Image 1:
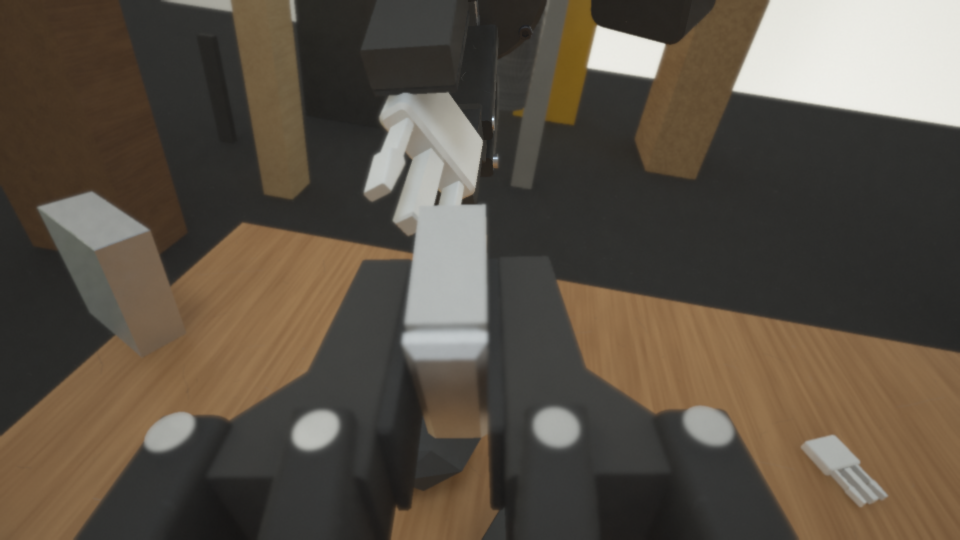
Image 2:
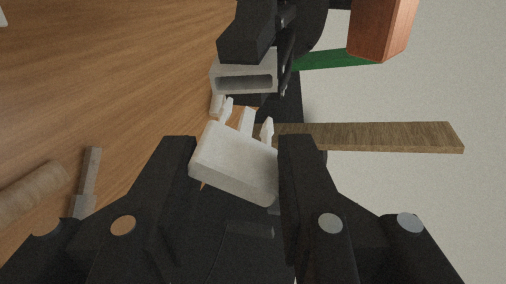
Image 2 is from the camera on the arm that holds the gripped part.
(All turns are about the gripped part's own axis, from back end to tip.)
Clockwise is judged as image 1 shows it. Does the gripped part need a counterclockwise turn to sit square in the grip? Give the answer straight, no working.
No
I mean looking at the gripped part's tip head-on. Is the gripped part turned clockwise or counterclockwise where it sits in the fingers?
Counterclockwise
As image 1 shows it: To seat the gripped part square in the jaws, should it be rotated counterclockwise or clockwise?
Clockwise
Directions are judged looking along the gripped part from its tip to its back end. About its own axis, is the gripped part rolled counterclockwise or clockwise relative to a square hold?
Counterclockwise
